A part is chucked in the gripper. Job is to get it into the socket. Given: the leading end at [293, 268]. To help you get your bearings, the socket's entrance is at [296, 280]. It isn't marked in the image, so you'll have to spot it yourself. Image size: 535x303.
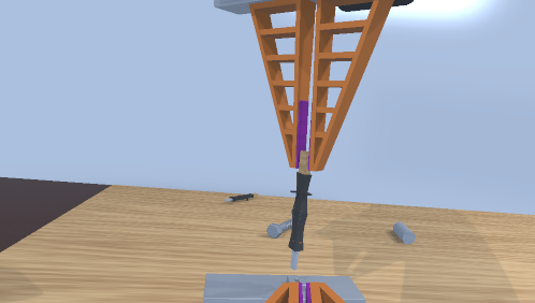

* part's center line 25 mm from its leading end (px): [297, 230]
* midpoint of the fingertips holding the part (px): [306, 168]
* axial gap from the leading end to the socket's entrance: 8.6 mm
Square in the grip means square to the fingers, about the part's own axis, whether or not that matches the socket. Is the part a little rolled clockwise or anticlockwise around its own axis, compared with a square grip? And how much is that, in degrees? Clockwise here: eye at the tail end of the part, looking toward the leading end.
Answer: Unclear from this view: probably between 36° clockwise and 36° anticlockwise. A closer look or another angle would help.
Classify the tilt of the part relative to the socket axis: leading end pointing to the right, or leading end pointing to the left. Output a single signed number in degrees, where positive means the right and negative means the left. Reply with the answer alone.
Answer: 0
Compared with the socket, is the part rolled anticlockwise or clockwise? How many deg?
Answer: Hard to tell from this view: somewhere between 39° clockwise and 33° anticlockwise. I'd look again from closer, or from another side.
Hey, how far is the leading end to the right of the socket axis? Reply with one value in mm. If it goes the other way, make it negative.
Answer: -3.0
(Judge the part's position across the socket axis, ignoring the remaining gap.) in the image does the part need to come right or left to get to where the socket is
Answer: right
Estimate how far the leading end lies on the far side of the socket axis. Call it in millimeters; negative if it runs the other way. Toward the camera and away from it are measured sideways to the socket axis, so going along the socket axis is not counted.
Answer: -2.1
